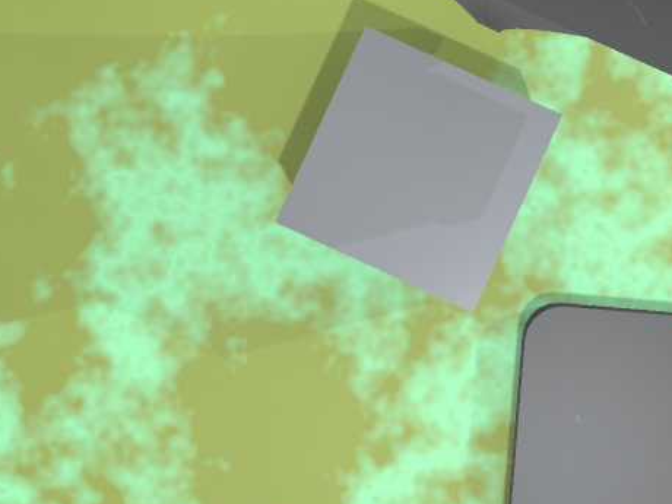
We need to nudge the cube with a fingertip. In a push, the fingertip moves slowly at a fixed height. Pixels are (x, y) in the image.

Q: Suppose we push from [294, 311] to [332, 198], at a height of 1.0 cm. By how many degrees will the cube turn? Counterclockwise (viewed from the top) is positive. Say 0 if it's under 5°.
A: -14
